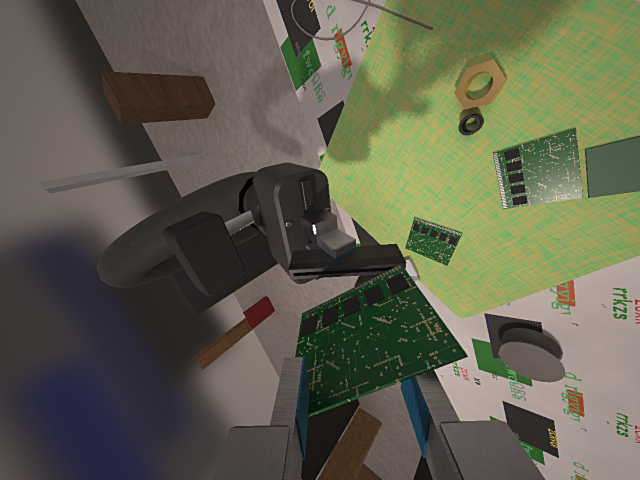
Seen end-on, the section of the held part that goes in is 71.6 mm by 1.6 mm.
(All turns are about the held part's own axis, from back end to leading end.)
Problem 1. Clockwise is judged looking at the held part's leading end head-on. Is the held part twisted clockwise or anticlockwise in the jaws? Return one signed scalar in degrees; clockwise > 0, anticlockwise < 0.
27

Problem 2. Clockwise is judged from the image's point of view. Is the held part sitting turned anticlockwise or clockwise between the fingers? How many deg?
27° anticlockwise
